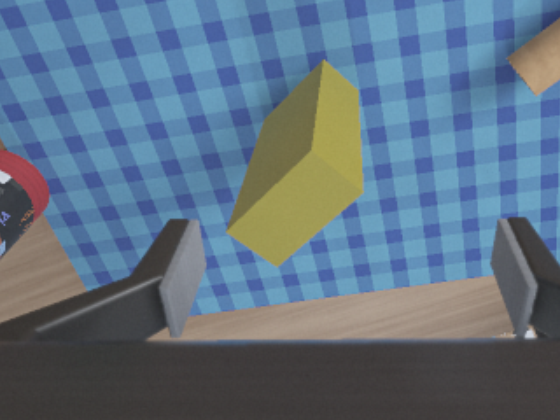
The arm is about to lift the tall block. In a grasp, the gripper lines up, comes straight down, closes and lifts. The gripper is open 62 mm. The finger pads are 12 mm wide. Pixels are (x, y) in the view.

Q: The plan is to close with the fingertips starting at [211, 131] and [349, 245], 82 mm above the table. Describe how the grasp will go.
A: It's held firmly, and lifts cleanly.
